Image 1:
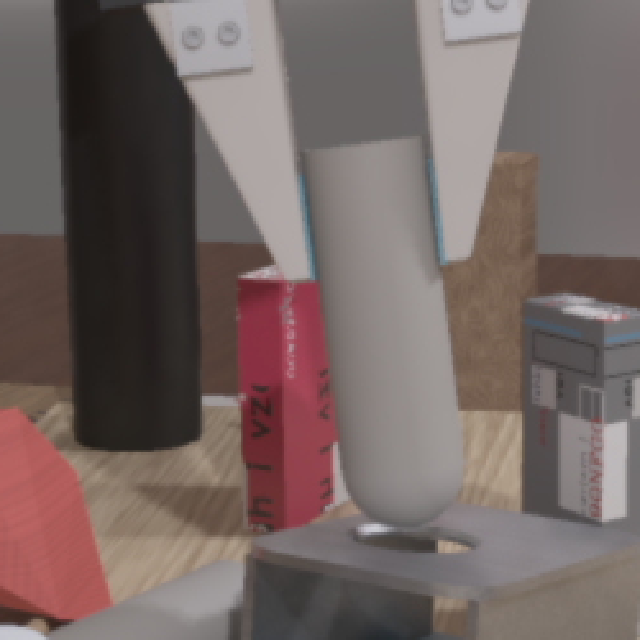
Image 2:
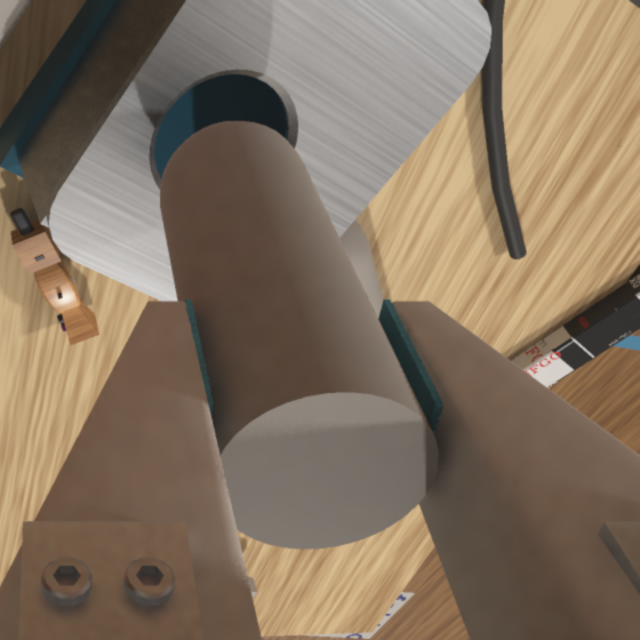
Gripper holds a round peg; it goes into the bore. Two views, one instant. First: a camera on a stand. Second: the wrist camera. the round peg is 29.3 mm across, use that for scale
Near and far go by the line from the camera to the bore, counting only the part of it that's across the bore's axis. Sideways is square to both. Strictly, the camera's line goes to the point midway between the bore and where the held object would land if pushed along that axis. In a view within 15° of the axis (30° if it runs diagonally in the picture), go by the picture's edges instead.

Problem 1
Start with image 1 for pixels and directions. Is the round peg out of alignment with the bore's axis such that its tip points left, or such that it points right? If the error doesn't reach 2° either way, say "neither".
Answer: right
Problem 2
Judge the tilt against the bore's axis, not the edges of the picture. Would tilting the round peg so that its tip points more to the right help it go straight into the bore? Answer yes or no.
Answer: no
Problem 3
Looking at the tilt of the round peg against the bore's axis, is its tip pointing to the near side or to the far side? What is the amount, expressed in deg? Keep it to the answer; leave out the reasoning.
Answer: 1° to the far side
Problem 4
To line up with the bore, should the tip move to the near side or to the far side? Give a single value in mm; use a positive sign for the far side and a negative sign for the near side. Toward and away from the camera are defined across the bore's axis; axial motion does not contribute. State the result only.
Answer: 2.5
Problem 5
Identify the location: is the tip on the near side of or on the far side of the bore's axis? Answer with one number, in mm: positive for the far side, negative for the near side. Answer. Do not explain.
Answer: -2.5
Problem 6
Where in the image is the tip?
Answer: (410, 525)
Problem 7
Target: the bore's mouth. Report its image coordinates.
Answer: (414, 538)
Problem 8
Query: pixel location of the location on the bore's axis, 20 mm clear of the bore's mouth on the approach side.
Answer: (419, 455)
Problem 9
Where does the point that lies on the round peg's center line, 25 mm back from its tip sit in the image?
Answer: (397, 422)
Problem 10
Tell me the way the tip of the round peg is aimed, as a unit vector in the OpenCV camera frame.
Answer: [0.13, 0.98, 0.13]
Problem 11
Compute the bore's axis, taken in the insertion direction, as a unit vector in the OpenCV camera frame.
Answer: [-0.06, 0.99, 0.13]
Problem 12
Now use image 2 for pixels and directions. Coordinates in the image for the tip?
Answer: (222, 162)
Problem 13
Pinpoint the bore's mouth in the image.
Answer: (224, 144)
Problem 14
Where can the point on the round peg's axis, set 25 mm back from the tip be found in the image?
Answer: (242, 223)
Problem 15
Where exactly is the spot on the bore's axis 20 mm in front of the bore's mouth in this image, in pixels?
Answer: (258, 188)
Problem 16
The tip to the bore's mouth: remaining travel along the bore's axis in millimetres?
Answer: 3.3 mm
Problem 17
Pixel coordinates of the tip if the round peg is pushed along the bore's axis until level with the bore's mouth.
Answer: (217, 156)
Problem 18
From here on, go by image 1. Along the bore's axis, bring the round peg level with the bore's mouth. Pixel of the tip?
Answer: (409, 539)
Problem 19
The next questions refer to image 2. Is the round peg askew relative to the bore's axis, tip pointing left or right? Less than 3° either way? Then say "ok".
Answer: right
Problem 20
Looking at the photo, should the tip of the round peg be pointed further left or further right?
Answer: It should be pointed further left.
